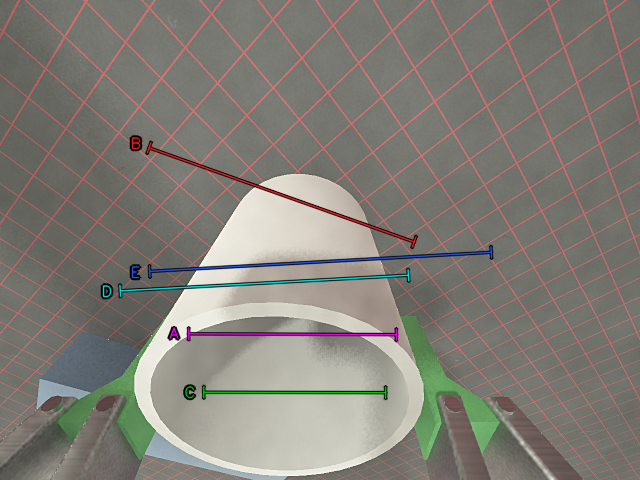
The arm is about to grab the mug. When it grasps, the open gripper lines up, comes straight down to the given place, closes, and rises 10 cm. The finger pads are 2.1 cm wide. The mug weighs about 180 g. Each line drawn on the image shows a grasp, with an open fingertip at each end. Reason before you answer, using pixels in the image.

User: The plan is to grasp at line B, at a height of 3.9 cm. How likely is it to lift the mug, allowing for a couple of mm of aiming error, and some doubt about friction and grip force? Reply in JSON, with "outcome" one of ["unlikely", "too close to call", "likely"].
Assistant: Open fingertips: (149, 147) and (414, 241)
Way in: clear.
The fingers overlap it by 4.4 cm from their tips.
They meet a corner or a slope.
That's too steep for friction to hold.
Answer: {"outcome": "unlikely"}
